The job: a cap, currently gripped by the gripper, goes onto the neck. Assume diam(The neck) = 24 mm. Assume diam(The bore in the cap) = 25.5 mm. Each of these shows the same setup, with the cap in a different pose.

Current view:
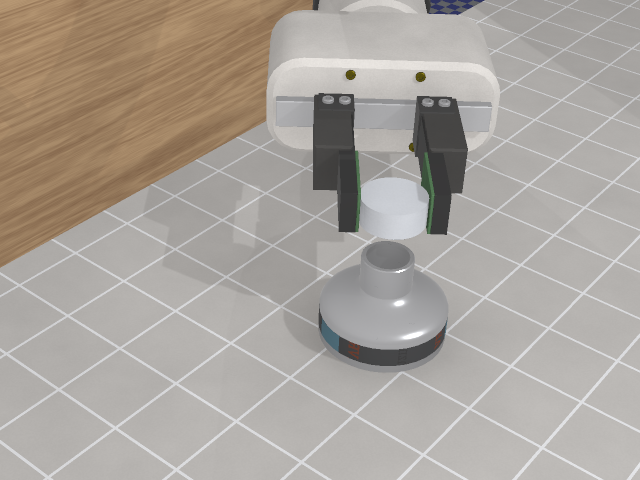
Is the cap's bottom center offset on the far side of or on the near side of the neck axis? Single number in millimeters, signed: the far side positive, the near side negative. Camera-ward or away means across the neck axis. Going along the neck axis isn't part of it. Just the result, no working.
2

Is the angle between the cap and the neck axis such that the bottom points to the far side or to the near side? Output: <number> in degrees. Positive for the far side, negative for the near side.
0

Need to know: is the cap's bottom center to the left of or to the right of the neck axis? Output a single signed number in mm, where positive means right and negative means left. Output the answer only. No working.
0

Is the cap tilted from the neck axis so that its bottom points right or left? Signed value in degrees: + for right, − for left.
0
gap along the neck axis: 18 mm

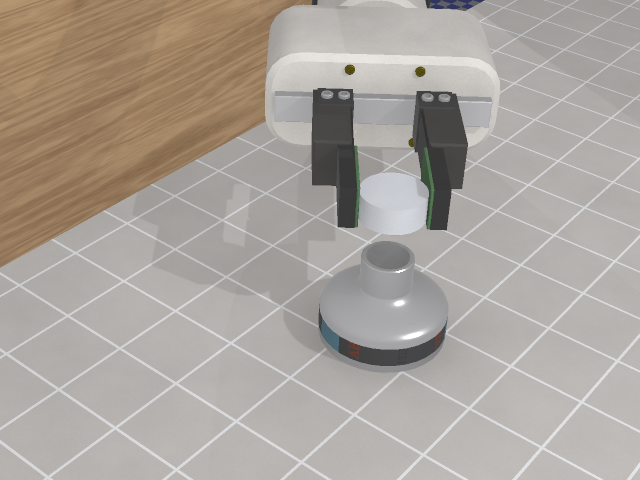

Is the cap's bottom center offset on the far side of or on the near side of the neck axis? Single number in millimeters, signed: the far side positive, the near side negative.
0

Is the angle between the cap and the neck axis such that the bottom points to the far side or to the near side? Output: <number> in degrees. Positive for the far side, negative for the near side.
0

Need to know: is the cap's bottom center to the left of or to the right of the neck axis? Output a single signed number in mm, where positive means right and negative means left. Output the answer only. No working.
0

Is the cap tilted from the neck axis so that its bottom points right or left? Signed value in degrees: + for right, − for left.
0
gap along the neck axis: 21 mm

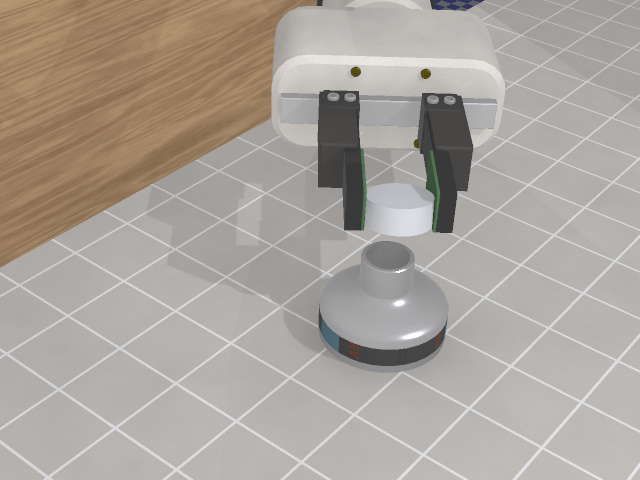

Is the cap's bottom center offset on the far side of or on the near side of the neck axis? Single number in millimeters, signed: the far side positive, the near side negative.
1

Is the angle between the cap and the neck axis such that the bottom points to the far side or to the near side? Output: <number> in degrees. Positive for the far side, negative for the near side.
-11

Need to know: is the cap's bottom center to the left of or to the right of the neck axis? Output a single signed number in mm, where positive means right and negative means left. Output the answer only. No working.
3

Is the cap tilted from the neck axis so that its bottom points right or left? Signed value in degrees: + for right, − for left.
1
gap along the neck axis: 17 mm

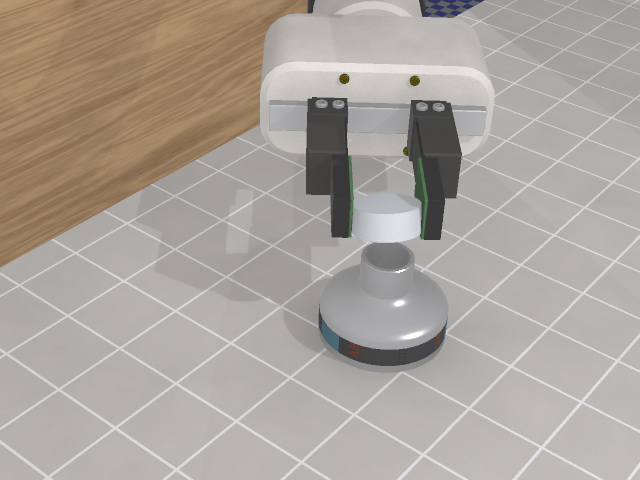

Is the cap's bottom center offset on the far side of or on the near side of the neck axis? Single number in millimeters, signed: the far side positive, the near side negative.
-4

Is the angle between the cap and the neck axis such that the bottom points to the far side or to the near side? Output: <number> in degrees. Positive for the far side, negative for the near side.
-16

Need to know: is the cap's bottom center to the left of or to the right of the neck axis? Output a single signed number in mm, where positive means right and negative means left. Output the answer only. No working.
-2

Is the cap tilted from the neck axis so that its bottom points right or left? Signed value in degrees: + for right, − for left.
5
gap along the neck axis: 16 mm
